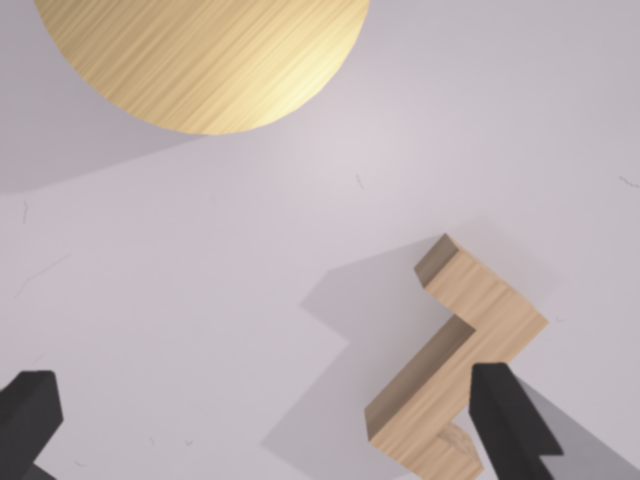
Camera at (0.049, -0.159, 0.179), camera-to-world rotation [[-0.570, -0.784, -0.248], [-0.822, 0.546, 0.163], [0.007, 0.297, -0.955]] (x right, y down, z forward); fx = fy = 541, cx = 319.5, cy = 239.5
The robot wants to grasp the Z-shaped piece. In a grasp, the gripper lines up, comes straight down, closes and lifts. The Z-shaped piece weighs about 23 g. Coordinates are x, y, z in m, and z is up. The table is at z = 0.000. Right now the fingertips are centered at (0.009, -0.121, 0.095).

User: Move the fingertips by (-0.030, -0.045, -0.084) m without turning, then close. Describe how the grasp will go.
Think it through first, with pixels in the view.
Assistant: Open fingertips: (342, 244) and (564, 240)
Their height above the table: 0.011 m
Way in: clear.
The fingers overlap it by 0.009 m from their tips.
They meet a corner or a slope.
That's too steep for friction to hold.
Answer: It slips out as the fingers close.
